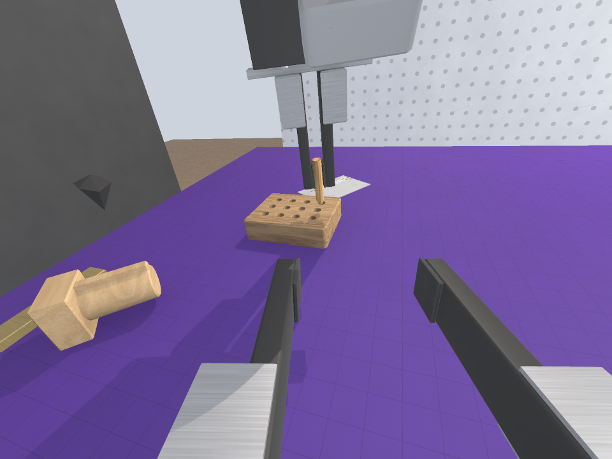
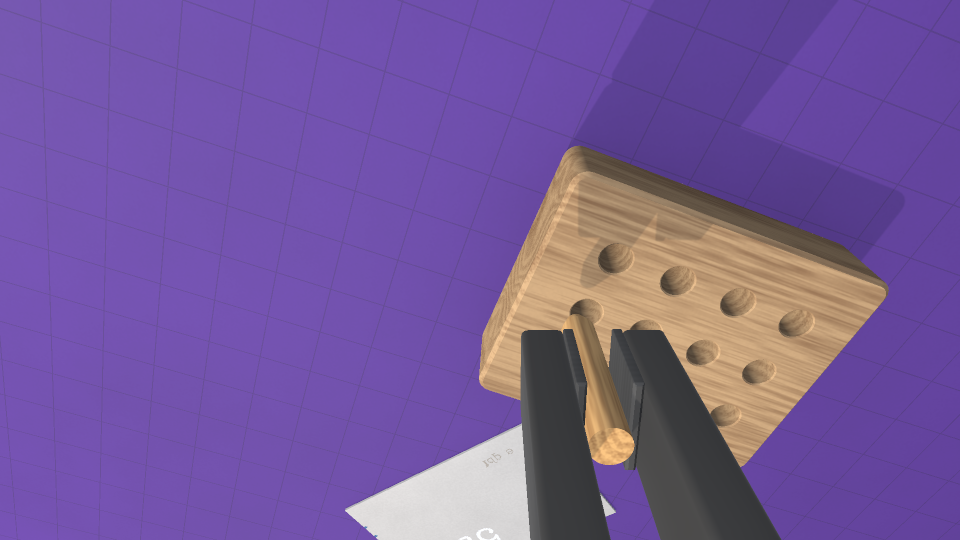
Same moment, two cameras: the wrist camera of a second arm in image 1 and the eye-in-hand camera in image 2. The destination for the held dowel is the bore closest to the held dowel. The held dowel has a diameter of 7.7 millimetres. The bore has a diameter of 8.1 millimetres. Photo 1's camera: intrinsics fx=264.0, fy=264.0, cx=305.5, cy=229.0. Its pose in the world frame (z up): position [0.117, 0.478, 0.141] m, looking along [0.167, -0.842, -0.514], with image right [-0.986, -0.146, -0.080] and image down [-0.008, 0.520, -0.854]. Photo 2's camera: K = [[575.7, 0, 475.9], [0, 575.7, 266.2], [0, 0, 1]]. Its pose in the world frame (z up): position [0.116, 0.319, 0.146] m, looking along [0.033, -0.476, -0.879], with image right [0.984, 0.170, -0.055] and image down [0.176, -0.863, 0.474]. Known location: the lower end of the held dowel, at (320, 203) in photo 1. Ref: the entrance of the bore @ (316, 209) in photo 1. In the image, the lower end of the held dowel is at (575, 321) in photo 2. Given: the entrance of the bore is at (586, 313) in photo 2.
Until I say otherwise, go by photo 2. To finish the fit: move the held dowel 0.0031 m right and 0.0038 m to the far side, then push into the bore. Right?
No. Tilt the held dowel's back end 3.1 degrees left and 5.7 degrees to the far side, pivoting on its tip. Then make that move, and push it straight in.
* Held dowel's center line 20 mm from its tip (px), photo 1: (318, 184)
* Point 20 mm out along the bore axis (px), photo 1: (315, 191)
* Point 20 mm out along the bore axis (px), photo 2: (596, 361)
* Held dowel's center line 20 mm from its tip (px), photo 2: (588, 366)
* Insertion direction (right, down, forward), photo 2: [0.05, -0.47, 0.88]
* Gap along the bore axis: 0.0085 m
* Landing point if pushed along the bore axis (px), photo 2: (572, 303)
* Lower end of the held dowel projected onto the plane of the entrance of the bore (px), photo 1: (320, 210)
